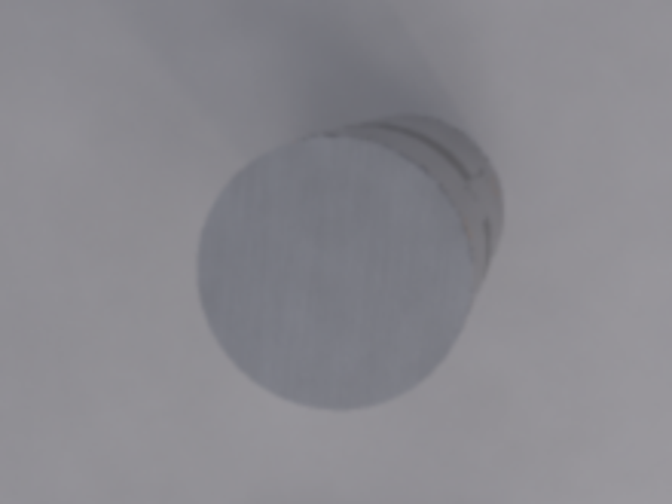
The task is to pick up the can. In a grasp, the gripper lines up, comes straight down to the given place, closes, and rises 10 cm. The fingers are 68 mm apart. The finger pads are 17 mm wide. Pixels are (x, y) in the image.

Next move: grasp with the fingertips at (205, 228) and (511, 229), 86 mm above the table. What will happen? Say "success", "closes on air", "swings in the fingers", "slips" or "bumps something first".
success
